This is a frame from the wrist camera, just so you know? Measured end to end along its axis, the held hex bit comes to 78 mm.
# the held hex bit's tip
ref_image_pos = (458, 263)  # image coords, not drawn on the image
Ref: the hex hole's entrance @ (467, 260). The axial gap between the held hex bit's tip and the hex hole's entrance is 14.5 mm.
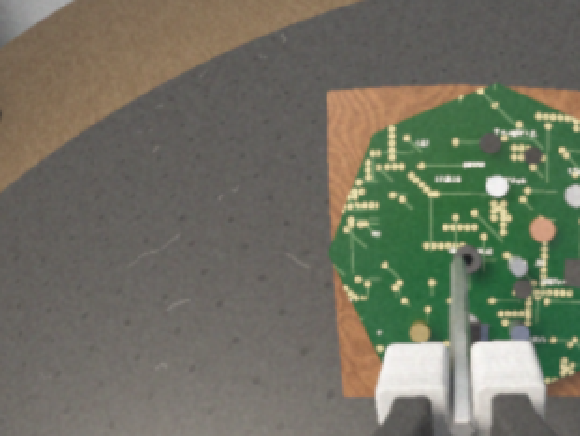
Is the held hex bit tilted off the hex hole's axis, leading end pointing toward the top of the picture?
Yes

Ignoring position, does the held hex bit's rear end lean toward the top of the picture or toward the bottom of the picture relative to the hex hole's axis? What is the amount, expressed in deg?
Down, 8°

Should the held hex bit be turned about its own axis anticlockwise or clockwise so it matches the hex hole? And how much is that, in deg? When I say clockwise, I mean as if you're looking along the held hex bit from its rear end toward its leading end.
Hard to tell from this view: probably between 10° clockwise and 24° anticlockwise. A closer look or another angle would help.

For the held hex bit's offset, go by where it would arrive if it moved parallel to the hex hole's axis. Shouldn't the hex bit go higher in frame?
No

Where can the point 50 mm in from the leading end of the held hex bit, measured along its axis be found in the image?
(460, 342)

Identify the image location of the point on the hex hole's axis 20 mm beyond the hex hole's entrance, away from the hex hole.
(469, 272)

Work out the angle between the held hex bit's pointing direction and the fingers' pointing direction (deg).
1°

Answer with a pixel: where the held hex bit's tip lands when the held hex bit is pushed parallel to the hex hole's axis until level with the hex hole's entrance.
(458, 255)

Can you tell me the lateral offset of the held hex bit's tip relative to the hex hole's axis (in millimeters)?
3.4 mm
